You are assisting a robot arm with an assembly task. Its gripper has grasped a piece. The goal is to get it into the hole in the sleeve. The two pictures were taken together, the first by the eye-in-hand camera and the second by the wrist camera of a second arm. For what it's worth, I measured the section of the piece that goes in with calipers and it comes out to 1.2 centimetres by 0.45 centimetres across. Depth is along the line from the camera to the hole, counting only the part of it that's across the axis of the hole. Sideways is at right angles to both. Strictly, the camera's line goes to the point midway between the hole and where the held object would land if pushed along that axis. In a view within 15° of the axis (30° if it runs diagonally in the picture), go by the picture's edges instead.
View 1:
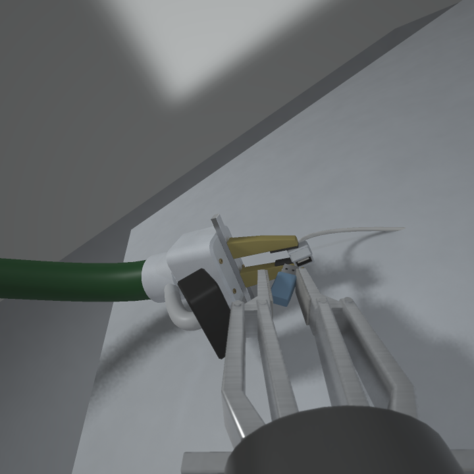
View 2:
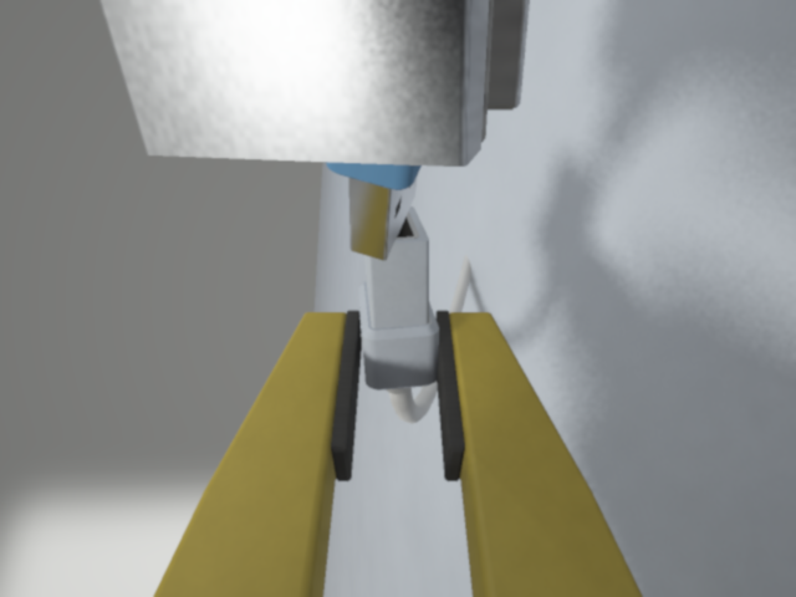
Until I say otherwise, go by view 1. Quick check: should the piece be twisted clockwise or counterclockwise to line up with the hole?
counterclockwise
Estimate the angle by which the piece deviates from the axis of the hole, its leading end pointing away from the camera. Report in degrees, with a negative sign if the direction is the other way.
-4.1
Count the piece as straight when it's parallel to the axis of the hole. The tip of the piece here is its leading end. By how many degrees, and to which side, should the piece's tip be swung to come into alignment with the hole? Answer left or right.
27.3 degrees, left
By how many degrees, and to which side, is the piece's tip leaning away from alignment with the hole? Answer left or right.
27.3 degrees, right
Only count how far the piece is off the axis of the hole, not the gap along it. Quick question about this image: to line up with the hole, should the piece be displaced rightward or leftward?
It should be displaced rightward.
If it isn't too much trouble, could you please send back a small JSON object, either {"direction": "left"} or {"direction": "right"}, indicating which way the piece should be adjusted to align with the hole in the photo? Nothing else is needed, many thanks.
{"direction": "right"}
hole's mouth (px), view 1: (303, 261)
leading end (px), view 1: (291, 267)
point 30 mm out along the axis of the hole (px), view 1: (313, 282)
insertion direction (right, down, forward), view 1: [0.03, -0.39, 0.92]
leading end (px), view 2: (384, 222)
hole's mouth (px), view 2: (392, 223)
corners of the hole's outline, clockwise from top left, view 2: (373, 212), (403, 210), (414, 237), (379, 239)
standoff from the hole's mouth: 3.8 mm
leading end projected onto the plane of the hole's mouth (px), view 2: (385, 251)
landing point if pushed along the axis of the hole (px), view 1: (290, 264)
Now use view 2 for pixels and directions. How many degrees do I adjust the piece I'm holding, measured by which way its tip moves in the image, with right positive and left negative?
4.4°
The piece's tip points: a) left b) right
a
